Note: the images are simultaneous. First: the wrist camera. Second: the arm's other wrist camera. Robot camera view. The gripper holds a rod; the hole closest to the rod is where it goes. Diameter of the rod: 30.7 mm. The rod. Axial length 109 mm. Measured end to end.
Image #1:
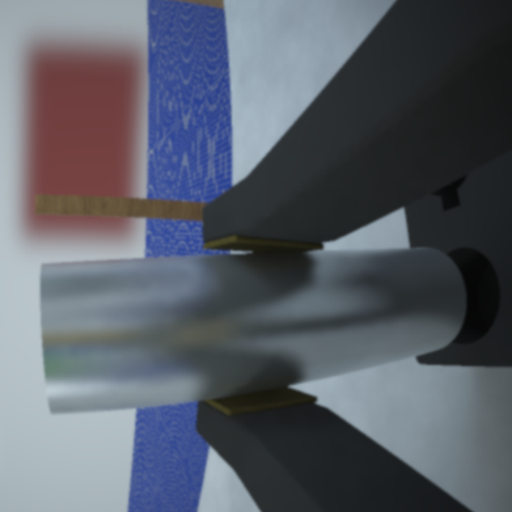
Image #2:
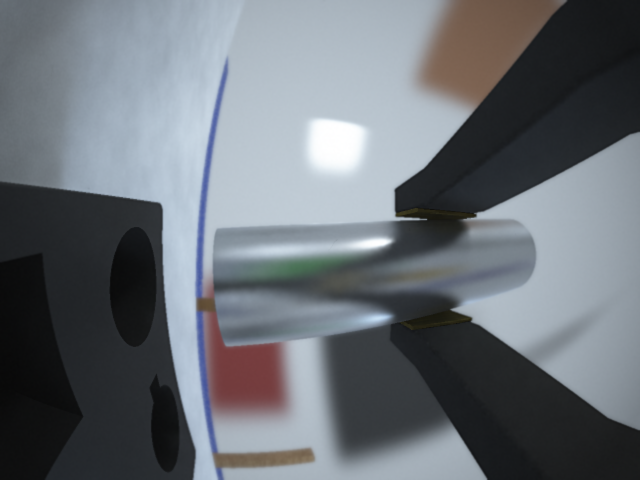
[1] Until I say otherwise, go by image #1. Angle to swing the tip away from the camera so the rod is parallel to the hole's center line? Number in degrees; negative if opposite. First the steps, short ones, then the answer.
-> If it were straight, the rod would be seen about 37° from end-on
It's seen about 37° from end-on
Its back end leans 37 - 37 = 0°
Answer: 0

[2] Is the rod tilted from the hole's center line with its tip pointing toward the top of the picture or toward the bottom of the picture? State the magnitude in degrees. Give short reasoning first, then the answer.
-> Tip at [427, 299]
50 mm back along its center line: [303, 316]
If it were straight, that would be at [302, 299]
The difference has a component of 17.5 px toward the bottom of the picture
At about 4.26 px/mm, that's 17.5 / 4.26 = 4.1 mm
Its back end leans asin(4.1 / 50) = 5° that way, so its tip points toward the top of the picture
Answer: Up, 5°

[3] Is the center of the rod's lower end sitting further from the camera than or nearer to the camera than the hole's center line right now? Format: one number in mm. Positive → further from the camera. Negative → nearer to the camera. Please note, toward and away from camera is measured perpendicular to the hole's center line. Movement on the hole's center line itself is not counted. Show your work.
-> Image #1: tip at [427, 299], hole at [462, 295]
Image #2: tip at [222, 287], hole at [137, 287]
Let g be the gap along the axis, d the offset away from image #1's camera, and s the offset downward in image #1
s ≈ 1.2 mm
In image #1 it looks 11.9 mm out along the axis: 0.53 g + 0.85 d - 0.01 s = 11.9
In image #2 it looks 22.0 mm out along the axis: 0.91 g + 0.4 d - 0.07 s = 22.0
Solving: g = 24.9 mm, d = -1.5 mm
Answer: -1.5
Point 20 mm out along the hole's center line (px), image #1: [432, 295]
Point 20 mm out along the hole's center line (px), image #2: [205, 290]
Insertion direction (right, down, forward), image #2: [-0.96, -0.03, -0.26]
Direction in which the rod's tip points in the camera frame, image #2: [-0.96, 0.06, -0.26]
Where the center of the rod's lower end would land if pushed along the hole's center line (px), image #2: [135, 283]
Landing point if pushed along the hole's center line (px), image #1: [465, 299]

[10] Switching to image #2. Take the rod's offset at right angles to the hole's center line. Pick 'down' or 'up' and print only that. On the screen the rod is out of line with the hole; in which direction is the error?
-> up

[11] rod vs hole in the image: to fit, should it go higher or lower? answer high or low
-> low
